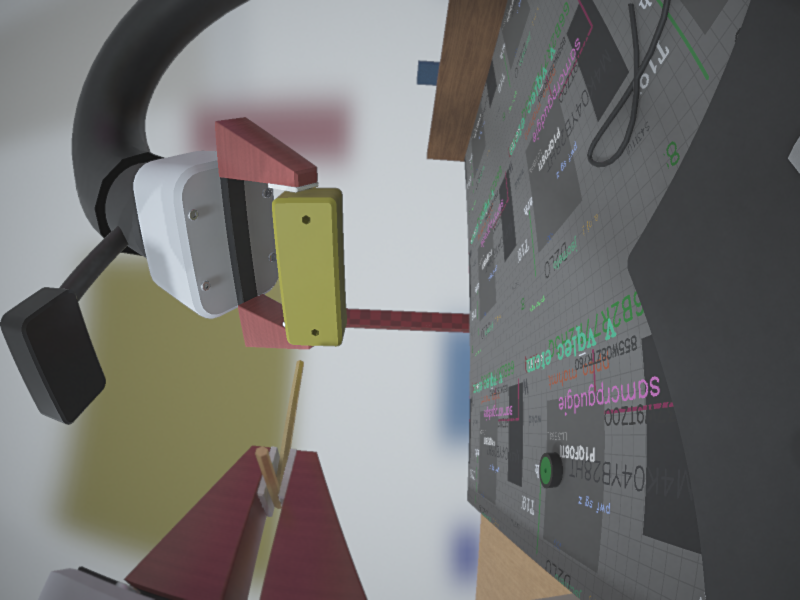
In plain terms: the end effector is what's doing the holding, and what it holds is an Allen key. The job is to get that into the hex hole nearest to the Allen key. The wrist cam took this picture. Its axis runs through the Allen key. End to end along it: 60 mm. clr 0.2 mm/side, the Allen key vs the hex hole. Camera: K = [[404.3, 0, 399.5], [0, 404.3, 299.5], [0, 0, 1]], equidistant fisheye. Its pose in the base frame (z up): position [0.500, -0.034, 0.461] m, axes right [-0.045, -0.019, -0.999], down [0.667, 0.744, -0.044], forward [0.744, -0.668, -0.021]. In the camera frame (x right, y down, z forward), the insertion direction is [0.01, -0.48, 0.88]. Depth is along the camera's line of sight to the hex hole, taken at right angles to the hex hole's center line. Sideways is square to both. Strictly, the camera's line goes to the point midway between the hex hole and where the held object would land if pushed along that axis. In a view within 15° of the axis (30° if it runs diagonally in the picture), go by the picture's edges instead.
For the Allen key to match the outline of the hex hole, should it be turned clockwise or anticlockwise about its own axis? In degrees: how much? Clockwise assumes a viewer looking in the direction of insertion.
Unclear from this view: probably between 11° clockwise and 26° anticlockwise. I'd look again from closer, or from another side.

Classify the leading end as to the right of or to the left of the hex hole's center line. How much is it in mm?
Left, 1.5 mm

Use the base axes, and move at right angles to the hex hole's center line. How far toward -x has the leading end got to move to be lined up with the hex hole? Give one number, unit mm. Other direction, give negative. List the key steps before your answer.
Move to the right ≈ 1.5 mm, along [0.32, 0.12, -0.94]
Move away from the viewer ≈ -6.5 mm, along [0.89, 0.31, 0.34]
x: 1.5 × 0.32 + -6.5 × 0.89 = -5.3 mm
=> 5.3

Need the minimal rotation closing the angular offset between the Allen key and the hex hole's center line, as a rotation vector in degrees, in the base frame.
[5, 2, 0]

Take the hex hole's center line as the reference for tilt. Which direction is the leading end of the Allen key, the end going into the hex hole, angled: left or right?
left

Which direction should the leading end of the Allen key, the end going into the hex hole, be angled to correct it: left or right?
right

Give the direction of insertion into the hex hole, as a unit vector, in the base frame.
[0.33, -0.94, -0.01]

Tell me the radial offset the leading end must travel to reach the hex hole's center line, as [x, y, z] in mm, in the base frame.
[-5.3, -1.9, -3.6]

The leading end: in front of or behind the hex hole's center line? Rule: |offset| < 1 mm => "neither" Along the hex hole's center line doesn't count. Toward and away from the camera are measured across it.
Behind

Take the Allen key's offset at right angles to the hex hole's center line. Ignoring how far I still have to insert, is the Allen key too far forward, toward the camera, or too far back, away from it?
It's too far back.

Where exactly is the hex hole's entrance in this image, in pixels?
(315, 332)

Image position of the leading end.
(300, 362)

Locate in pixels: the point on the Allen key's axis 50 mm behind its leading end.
(282, 474)

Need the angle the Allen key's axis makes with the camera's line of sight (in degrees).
39°

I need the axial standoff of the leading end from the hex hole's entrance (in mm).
11.8 mm

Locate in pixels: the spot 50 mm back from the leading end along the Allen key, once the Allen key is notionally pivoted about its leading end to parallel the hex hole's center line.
(264, 472)

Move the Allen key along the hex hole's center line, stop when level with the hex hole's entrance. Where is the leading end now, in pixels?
(306, 344)
